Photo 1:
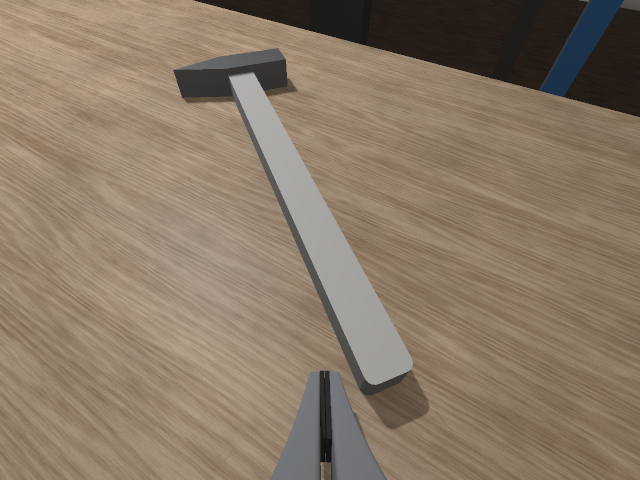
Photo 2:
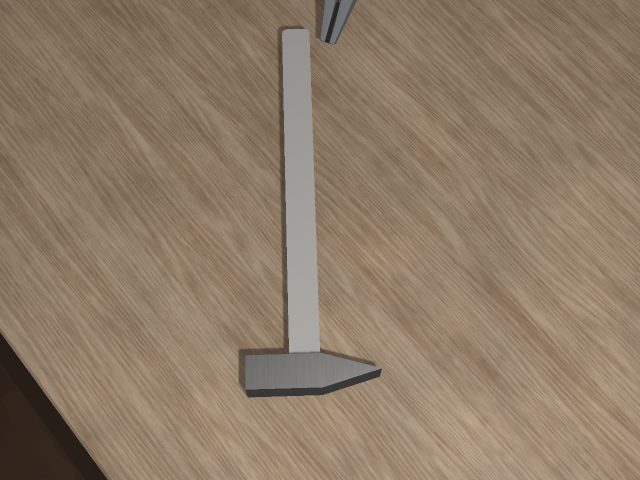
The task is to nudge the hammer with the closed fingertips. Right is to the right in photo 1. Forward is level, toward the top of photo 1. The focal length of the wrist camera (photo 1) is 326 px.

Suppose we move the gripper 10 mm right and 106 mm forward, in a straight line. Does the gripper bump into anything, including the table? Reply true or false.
true
